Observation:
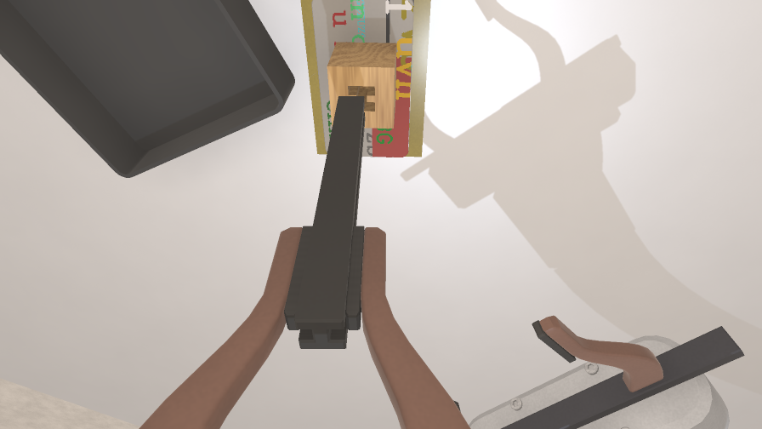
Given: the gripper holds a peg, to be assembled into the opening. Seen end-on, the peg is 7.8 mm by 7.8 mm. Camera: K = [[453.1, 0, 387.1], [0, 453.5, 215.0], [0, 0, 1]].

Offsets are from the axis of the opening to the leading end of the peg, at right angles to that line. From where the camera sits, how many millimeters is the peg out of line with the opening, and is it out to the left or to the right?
2.3 mm, to the left

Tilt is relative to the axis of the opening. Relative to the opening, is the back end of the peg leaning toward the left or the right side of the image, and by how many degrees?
Toward the right side, 3 degrees

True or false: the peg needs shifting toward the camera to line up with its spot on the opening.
True
